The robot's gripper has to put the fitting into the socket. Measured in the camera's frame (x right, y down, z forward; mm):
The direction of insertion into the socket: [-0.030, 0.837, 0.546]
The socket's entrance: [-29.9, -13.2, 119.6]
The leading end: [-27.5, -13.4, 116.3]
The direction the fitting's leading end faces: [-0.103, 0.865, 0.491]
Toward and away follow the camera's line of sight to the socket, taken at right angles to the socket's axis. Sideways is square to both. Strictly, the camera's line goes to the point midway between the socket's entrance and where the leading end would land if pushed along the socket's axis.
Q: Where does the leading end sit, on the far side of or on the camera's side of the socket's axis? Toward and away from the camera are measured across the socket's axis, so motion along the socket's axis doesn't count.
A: camera's side
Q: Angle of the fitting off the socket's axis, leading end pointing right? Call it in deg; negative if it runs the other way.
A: -5
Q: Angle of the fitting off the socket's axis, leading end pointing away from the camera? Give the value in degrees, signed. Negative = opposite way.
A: -2
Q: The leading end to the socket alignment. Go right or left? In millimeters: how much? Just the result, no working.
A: left, 1.6 mm
